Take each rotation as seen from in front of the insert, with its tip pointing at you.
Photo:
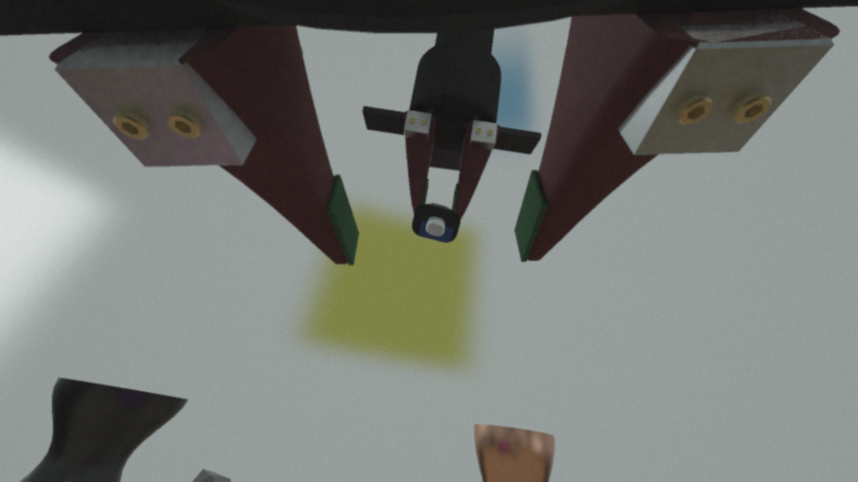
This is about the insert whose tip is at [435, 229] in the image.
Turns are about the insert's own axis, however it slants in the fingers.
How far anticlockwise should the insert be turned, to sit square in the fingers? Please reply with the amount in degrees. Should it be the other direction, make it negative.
6
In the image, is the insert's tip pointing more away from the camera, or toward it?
Toward
